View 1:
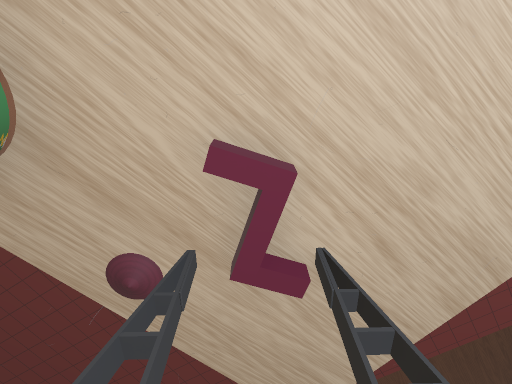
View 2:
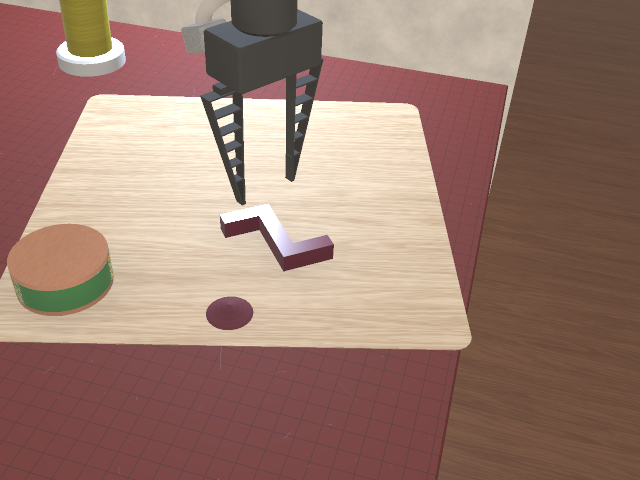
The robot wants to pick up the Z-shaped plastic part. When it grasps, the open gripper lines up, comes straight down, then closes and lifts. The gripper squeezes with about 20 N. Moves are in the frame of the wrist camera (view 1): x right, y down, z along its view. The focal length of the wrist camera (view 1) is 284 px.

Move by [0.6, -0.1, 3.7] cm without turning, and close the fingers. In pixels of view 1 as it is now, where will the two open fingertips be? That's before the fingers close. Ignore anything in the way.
[219, 241] and [312, 239]

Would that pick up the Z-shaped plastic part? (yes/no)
no

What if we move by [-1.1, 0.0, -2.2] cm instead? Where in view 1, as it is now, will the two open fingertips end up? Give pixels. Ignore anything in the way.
[156, 271] and [299, 268]

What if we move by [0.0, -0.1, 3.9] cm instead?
[210, 240] and [301, 239]
